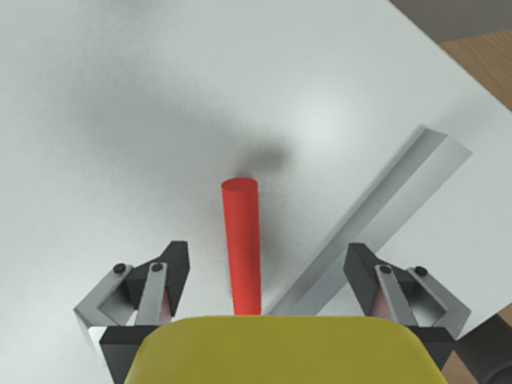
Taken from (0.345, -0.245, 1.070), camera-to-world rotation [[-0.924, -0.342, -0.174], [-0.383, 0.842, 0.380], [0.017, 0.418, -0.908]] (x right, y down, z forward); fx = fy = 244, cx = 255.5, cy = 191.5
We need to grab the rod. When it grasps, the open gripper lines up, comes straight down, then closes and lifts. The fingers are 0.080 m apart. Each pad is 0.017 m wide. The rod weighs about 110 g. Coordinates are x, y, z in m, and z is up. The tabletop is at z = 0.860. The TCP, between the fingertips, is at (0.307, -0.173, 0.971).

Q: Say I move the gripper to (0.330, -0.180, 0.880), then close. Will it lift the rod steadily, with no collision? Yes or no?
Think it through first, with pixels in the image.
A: Open fingertips: (189, 167) and (287, 169)
Their height above the table: 0.020 m
Way in: clear.
Between the pads: nothing. They close 0.006 m to the side of it.
Answer: No
